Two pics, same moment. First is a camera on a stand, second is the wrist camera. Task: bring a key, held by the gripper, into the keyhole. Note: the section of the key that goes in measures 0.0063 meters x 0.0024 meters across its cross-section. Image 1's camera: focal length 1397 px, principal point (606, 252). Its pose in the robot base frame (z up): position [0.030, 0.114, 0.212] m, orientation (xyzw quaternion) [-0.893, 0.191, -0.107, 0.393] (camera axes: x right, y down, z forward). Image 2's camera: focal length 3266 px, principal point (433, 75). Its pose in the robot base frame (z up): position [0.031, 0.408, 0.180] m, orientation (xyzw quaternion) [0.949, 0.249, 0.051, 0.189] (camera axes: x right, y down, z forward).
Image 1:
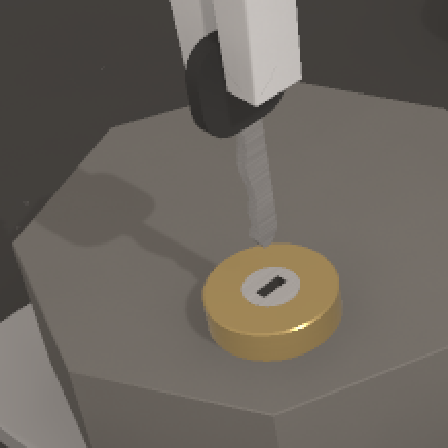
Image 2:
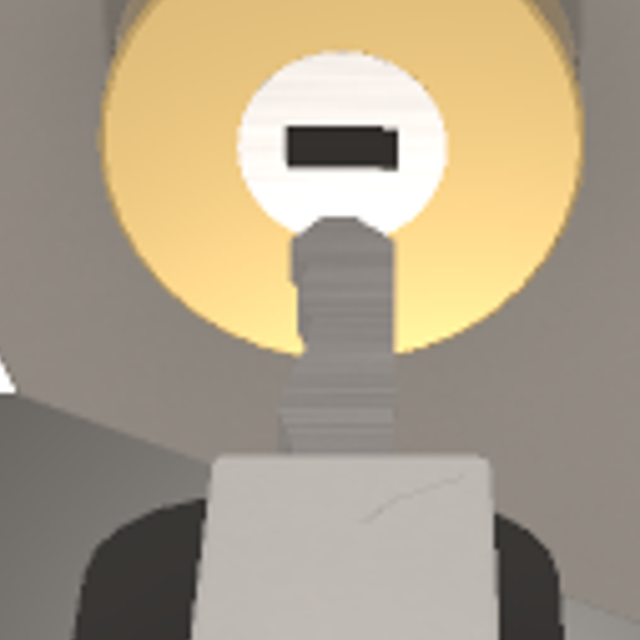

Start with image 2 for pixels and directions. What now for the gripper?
It's lined up and straight, so guide it straight in.
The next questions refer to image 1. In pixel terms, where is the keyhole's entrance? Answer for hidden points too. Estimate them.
(271, 286)
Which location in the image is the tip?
(264, 243)
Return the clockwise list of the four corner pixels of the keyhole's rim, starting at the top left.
(255, 292), (277, 275), (287, 281), (264, 297)
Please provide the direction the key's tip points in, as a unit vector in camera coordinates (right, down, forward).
[-0.04, 0.74, 0.67]
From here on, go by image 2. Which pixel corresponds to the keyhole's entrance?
(342, 148)
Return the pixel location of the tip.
(339, 236)
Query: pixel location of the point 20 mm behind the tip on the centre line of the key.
(331, 409)
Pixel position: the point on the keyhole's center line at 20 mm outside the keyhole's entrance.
(333, 299)
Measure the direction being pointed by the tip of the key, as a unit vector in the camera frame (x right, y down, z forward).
[-0.01, -0.39, 0.92]
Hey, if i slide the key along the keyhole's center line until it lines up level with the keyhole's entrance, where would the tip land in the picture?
(344, 146)
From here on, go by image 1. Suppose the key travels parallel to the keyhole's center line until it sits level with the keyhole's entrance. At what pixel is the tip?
(271, 286)
